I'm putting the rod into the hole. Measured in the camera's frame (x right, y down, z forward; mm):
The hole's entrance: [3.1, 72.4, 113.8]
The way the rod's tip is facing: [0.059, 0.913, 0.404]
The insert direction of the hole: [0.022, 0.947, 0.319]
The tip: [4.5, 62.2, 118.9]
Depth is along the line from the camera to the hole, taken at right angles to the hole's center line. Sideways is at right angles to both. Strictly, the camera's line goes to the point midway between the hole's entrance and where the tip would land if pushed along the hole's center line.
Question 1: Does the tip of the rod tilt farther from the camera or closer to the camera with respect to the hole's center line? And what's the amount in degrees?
Farther, 5°

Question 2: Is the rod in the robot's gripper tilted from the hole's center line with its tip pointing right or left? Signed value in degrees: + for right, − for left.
2

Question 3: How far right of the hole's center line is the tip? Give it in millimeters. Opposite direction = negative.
1.4

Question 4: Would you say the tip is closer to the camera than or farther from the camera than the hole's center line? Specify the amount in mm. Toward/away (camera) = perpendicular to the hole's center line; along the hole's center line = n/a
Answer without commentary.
Farther, 8.1 mm
